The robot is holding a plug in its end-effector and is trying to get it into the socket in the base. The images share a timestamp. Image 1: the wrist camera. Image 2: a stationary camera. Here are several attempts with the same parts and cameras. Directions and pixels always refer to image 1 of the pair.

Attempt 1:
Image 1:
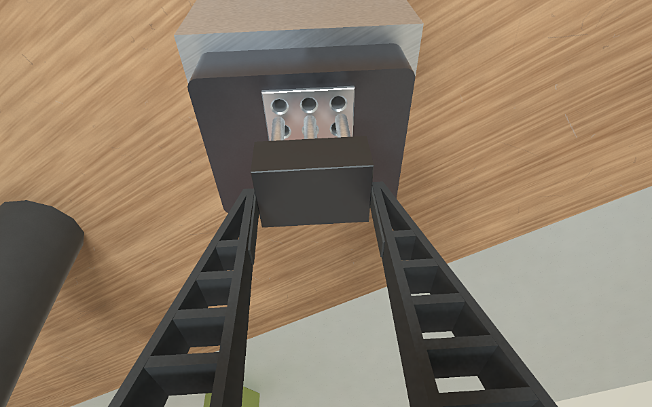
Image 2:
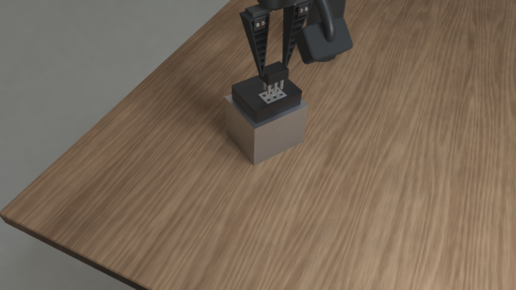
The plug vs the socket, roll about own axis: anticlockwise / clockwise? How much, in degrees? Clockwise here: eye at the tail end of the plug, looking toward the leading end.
0 degrees
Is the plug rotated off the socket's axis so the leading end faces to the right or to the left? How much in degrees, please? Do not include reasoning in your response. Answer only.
0 degrees
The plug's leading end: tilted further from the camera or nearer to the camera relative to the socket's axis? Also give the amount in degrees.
0 degrees

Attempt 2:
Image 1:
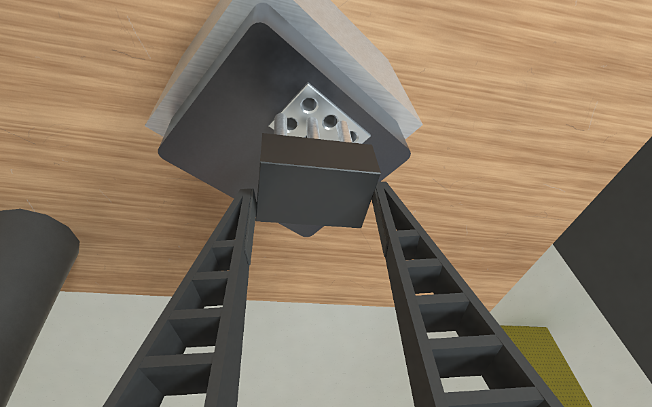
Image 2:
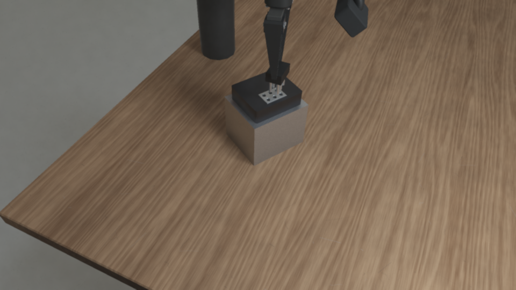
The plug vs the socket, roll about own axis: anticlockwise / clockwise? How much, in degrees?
33 degrees anticlockwise
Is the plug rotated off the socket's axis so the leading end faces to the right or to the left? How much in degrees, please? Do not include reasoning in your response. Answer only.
0 degrees
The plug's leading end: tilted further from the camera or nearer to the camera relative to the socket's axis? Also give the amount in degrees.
0 degrees
